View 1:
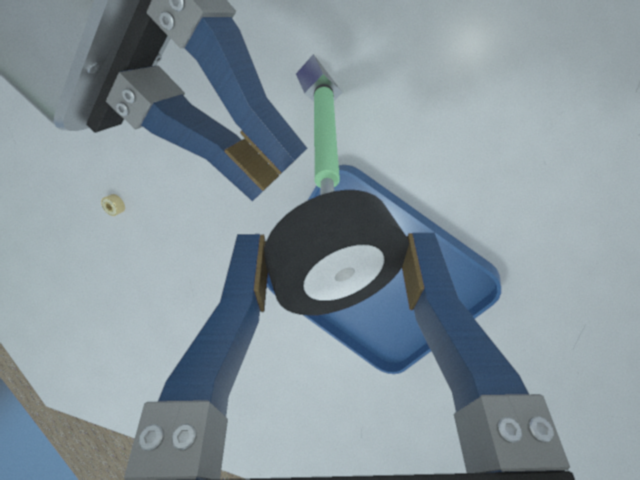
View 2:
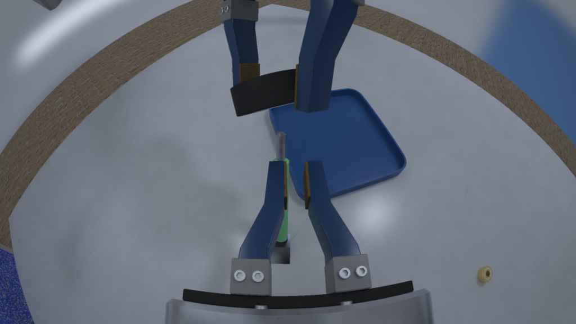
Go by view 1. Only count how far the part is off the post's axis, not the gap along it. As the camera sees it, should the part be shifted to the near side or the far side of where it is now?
the far side
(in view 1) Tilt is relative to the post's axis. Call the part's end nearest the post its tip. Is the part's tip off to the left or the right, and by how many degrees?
The left, 19°
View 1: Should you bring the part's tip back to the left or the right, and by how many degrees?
The right, 19°
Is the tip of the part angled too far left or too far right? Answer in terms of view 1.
Too far left
